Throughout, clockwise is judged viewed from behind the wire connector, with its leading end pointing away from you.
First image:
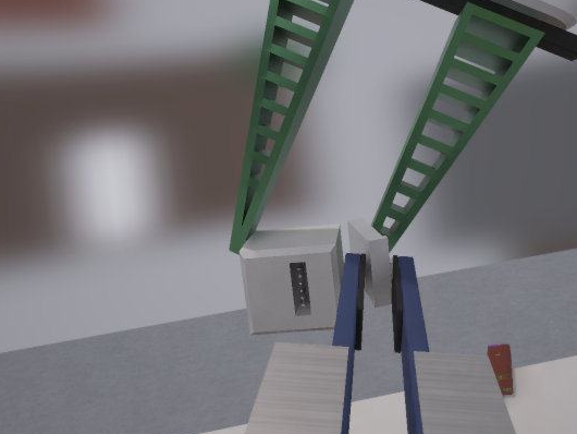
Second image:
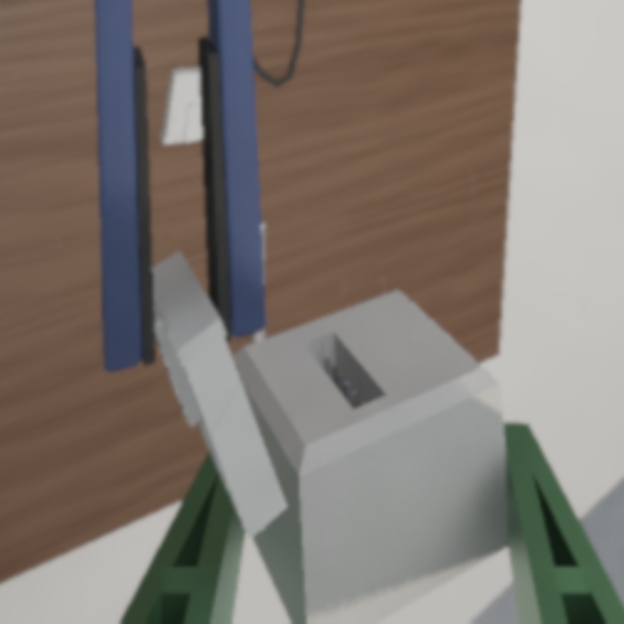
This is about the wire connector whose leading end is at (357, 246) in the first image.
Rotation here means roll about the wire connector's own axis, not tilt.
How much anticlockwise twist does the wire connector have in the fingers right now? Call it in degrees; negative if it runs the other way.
8.2

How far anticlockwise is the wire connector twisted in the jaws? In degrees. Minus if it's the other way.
8.2
